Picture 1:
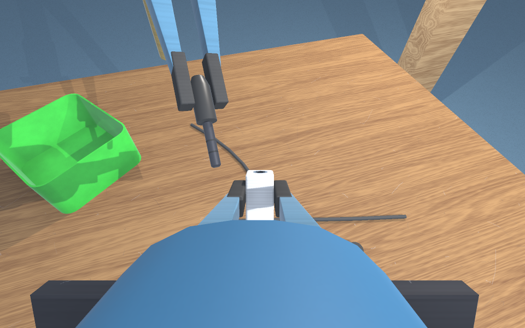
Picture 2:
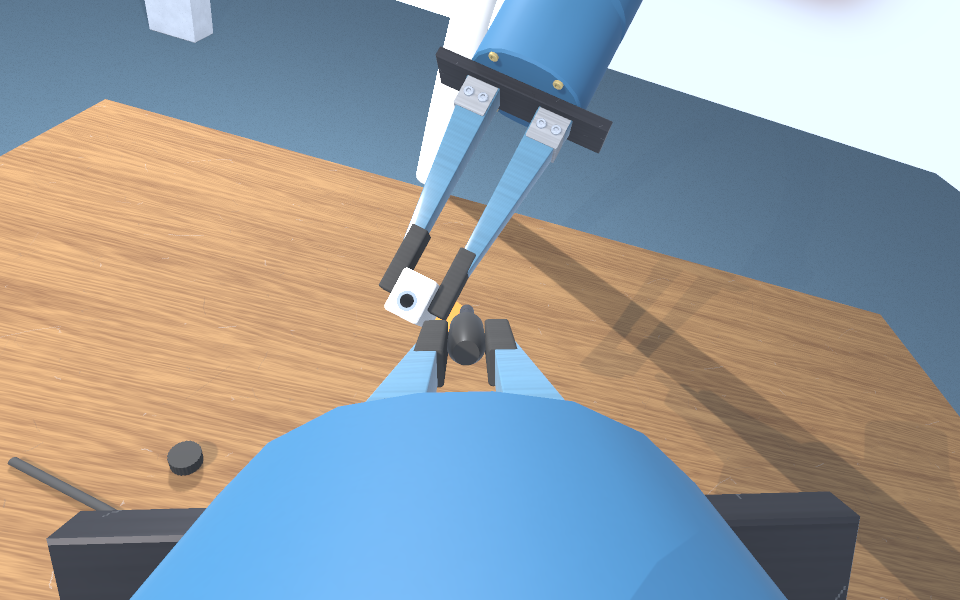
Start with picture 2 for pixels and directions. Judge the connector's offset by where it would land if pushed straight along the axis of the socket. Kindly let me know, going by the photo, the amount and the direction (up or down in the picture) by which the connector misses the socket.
Down, 5.4 mm

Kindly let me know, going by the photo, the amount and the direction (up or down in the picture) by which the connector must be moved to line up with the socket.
Up, 5.4 mm

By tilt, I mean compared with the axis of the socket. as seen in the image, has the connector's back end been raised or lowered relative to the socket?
it's been lowered.

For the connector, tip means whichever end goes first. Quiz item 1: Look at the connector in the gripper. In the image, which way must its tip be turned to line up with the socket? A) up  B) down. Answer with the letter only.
B

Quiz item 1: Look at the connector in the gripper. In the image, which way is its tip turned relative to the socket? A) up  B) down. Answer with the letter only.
A

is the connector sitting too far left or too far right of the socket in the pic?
too far right

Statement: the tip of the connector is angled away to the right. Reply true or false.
false

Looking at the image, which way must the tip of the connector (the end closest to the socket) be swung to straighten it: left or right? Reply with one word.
right

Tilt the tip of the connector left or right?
Right
